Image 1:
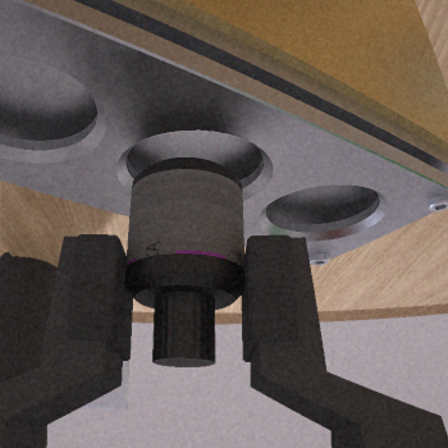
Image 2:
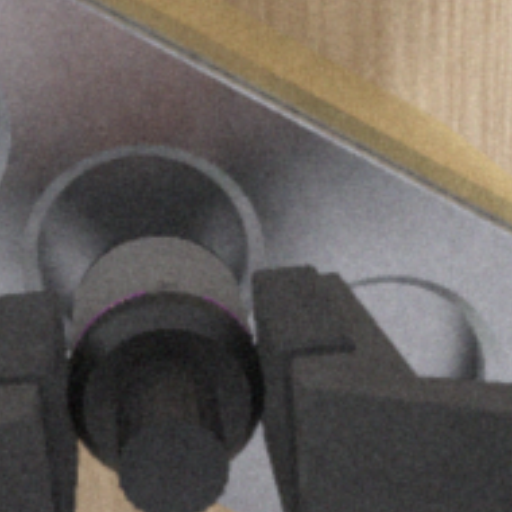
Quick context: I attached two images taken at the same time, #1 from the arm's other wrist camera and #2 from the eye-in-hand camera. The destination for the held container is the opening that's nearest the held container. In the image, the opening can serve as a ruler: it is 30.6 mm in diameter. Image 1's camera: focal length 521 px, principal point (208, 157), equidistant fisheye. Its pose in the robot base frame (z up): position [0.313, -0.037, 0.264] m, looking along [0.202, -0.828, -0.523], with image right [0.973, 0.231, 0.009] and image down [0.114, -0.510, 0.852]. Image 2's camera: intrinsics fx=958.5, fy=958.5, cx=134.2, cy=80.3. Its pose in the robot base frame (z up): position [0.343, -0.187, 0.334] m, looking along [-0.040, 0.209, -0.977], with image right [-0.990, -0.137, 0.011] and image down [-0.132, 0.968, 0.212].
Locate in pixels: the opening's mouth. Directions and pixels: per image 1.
(194, 174)
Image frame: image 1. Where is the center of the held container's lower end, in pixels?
(187, 180)
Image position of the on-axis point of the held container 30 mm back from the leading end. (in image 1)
(184, 322)
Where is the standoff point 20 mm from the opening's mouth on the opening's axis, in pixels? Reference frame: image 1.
(194, 260)
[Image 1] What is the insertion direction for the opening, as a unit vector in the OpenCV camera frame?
[-0.01, -0.85, 0.52]
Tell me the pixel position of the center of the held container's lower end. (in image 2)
(157, 304)
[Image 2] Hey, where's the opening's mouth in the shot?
(143, 262)
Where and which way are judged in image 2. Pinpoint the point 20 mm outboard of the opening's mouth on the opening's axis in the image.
(146, 328)
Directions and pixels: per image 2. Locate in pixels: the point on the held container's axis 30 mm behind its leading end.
(169, 427)
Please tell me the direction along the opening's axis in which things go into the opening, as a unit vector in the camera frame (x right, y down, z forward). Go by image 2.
[-0.01, -0.21, 0.98]
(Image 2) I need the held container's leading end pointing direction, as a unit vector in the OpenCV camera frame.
[-0.02, -0.21, 0.98]
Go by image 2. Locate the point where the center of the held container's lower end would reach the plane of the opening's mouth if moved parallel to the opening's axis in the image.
(156, 292)
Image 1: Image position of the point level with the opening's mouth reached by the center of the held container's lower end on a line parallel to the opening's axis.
(187, 164)
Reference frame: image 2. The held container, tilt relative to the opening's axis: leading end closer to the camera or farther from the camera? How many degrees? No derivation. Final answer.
0 degrees
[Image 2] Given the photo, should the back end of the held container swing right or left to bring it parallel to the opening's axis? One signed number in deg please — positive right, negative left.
0
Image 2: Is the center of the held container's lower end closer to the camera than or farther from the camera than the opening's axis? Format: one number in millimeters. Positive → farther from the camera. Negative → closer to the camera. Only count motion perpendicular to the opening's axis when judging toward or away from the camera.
+4.6
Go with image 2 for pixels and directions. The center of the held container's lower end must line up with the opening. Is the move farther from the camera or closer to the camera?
Closer
